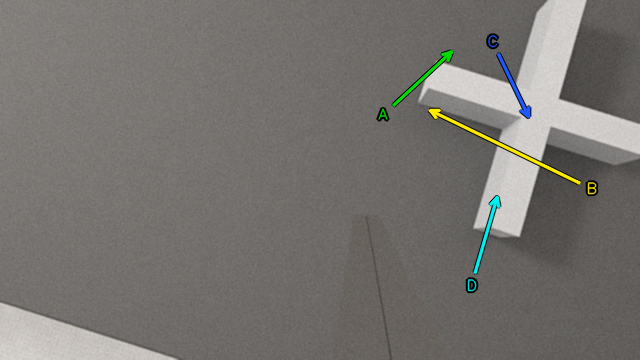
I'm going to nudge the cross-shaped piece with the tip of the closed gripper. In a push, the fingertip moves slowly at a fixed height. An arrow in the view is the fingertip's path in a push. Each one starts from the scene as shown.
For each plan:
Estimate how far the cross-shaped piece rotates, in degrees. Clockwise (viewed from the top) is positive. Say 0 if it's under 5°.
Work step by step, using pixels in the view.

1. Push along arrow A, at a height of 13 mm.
Center of mass: (529, 115)
Path: (393, 104) to (451, 52)
Looking along the push, its line passes 53 mm left of the center of mass.
Pushing on the left turns it clockwise.
Answer: 19

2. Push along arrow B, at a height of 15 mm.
Center of mass: (529, 115)
Path: (579, 182) to (430, 110)
Looking along the push, its line passes 22 mm left of the center of mass.
Pushing on the left turns it clockwise.
Answer: 49
